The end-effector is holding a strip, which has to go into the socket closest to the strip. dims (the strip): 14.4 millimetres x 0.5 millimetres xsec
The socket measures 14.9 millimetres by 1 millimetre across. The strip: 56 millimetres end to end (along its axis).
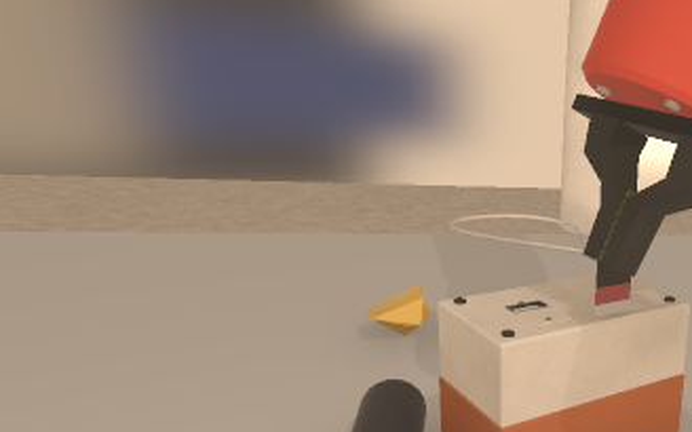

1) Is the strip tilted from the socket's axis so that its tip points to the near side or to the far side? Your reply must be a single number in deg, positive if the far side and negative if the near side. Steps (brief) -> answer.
If it were straight, the strip would be seen about 69° from end-on
It's seen about 69° from end-on
Its upper end leans 69 - 69 = 0°
So: 0

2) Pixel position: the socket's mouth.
[621, 309]

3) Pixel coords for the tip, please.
[611, 312]

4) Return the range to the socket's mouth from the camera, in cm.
25.6 cm

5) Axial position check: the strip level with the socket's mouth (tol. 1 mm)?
yes

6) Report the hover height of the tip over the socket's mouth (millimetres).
0.2

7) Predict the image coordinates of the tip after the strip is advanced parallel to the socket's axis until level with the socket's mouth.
[611, 313]

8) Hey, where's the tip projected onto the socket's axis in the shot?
[621, 308]
